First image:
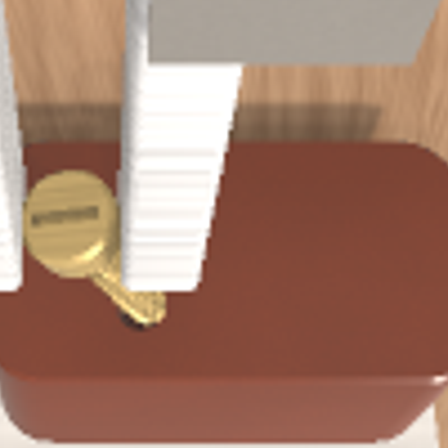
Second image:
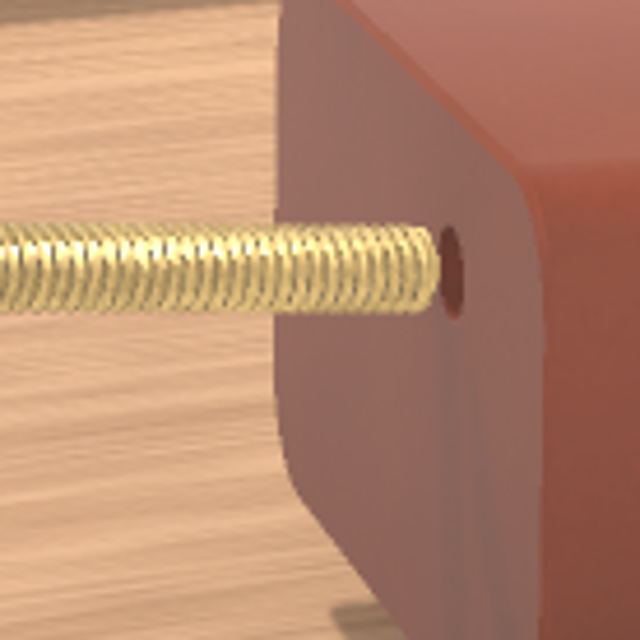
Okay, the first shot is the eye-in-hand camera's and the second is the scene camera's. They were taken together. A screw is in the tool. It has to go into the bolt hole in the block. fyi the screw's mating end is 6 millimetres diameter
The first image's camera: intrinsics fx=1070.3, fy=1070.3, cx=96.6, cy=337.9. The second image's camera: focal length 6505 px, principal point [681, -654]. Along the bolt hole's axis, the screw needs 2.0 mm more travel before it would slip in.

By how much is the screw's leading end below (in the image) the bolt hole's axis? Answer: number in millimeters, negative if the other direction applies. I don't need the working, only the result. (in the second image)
-0.4
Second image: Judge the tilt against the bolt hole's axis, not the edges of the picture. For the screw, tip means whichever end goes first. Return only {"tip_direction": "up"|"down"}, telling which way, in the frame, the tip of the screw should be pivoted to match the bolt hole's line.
{"tip_direction": "up"}
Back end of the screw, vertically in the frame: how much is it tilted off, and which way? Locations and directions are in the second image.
4°, up
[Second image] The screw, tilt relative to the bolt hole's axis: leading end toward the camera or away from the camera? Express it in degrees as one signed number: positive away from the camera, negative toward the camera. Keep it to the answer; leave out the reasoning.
17
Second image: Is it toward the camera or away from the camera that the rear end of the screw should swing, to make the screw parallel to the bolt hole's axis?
away
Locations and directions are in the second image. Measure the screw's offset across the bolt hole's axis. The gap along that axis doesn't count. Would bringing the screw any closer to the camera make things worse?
No
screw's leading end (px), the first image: [147, 305]
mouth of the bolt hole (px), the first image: [140, 310]
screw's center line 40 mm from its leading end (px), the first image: [67, 219]
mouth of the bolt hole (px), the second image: [451, 272]
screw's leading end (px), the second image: [417, 269]
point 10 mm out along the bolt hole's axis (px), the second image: [306, 282]
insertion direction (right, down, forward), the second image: [0.96, -0.02, 0.29]
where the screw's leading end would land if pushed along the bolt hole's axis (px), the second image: [446, 267]
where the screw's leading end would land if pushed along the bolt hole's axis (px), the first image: [147, 310]
